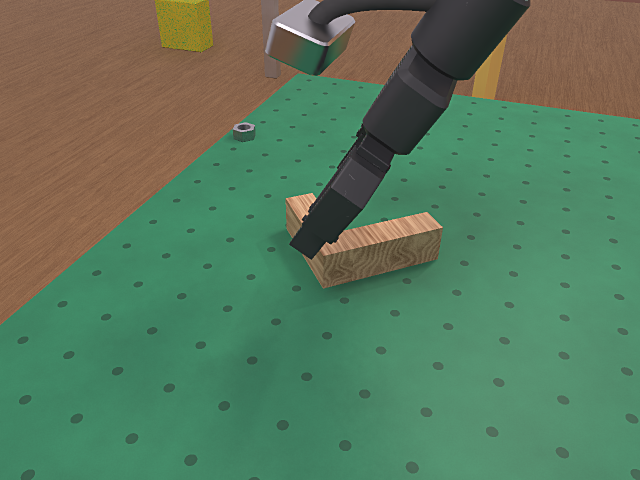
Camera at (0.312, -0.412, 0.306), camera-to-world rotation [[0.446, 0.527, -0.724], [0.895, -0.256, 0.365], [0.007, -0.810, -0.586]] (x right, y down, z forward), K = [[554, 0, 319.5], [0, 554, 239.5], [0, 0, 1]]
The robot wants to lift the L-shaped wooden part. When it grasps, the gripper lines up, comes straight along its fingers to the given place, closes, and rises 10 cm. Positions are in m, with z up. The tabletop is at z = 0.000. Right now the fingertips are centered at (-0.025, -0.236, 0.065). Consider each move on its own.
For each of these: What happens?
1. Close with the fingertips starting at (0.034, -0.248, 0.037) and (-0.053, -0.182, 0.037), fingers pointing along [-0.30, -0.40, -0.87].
It slips out of the fingers as they lift.
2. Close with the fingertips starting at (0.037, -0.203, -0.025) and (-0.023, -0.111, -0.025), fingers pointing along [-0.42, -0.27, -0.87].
A finger hits the table on the way in.
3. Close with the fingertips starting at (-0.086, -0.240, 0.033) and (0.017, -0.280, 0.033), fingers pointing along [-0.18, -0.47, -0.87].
A finger hits the L-shaped wooden part on the way in.
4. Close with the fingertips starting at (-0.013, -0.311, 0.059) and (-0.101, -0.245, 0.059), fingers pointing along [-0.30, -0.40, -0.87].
The fingers miss it, and close on air.
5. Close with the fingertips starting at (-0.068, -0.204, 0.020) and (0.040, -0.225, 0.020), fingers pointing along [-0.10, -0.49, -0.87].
It's held firmly, and lifts cleanly.
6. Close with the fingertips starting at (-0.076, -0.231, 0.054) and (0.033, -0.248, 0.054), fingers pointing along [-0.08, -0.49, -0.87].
The fingers miss it, and close on air.
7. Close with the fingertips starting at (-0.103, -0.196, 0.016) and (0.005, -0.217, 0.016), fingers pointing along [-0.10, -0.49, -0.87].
It's held firmly, and lifts cleanly.
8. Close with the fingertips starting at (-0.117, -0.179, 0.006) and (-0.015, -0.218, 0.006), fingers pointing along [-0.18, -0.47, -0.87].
A finger hits the L-shaped wooden part on the way in.
